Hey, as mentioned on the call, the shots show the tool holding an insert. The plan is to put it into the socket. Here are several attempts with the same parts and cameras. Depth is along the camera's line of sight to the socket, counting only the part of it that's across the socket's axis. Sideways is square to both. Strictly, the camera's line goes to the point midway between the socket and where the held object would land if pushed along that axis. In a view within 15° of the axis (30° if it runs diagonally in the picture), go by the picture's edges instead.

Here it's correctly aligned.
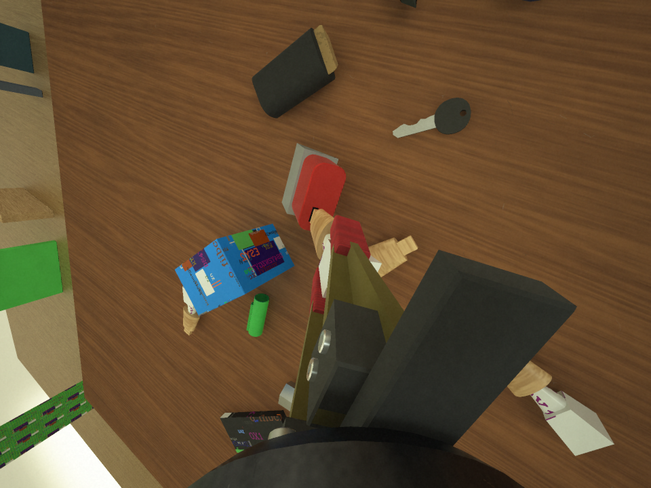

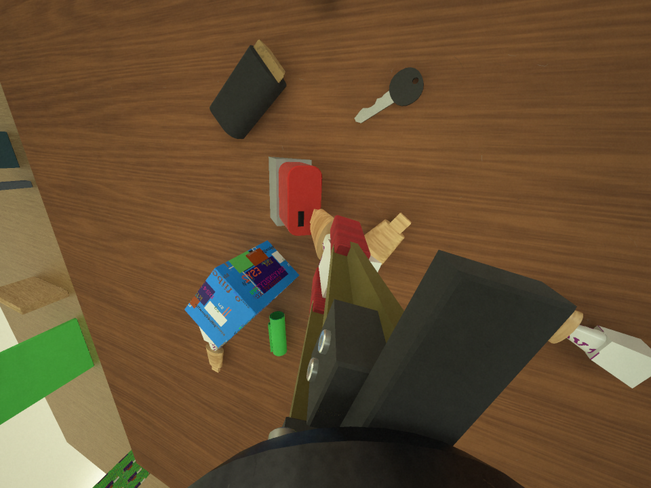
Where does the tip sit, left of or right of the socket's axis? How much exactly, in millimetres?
right, 9 mm

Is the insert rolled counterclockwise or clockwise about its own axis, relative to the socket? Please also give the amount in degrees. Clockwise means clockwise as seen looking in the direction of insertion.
clockwise, 13°

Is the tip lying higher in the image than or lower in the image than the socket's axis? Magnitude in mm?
higher, 3 mm

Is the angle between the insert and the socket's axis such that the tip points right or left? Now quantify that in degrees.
right, 5°

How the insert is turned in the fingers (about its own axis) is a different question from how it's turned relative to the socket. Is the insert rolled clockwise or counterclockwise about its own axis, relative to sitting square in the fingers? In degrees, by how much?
0°

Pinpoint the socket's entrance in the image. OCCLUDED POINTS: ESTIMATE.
(300, 218)
